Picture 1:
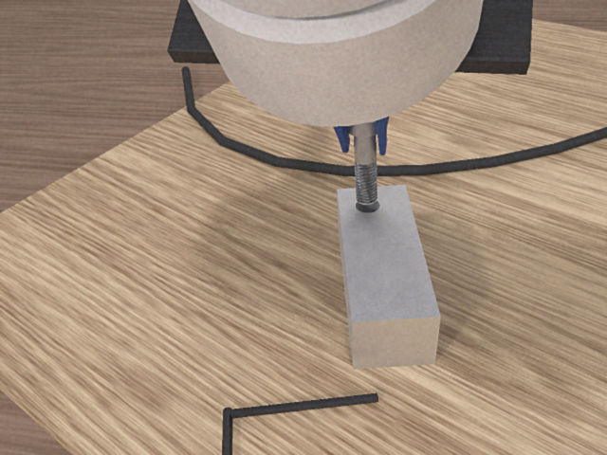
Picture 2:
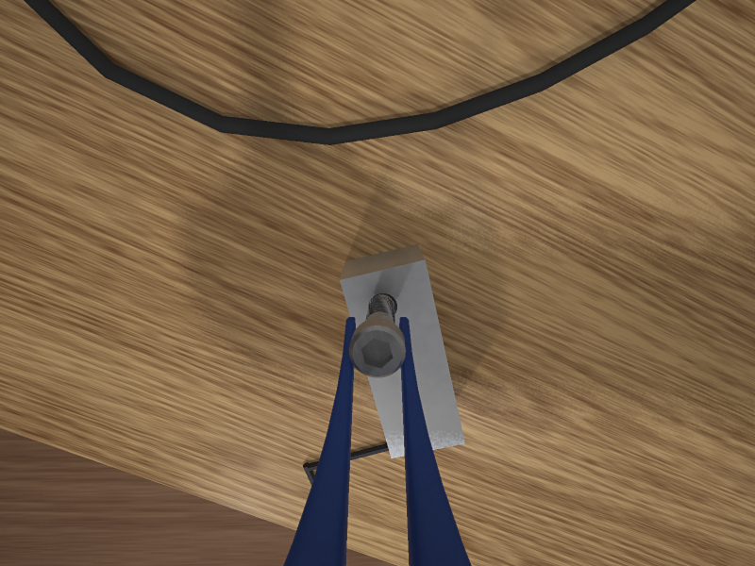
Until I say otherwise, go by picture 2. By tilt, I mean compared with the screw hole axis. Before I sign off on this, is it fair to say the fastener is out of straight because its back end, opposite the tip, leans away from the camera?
No

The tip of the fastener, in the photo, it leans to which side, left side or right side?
right

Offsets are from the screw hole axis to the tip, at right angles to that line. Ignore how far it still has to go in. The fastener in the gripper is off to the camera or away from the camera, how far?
To the camera, 0.9 mm.
